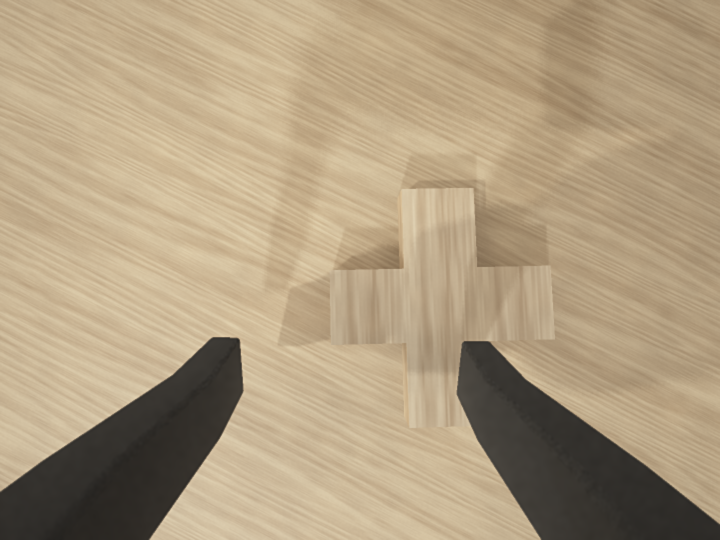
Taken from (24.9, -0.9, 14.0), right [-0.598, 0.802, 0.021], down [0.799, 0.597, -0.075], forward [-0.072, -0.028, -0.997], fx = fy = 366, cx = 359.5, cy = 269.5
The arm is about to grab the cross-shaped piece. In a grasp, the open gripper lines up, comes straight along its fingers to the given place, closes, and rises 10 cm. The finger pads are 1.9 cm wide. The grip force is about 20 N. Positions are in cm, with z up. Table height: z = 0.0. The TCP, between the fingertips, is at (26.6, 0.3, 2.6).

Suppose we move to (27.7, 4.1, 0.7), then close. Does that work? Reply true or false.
false

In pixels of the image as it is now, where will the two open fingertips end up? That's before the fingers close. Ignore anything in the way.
(326, 445) and (512, 447)

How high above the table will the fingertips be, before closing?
0.7 cm
